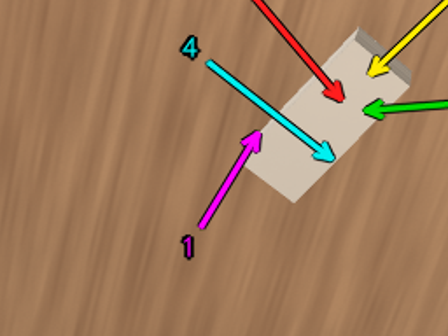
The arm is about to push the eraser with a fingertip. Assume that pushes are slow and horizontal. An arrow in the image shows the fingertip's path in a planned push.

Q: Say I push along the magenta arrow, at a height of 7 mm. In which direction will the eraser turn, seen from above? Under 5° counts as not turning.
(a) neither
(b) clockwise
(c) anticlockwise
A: b

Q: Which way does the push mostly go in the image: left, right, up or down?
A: up

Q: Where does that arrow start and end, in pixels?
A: From [201, 226] to [257, 134]
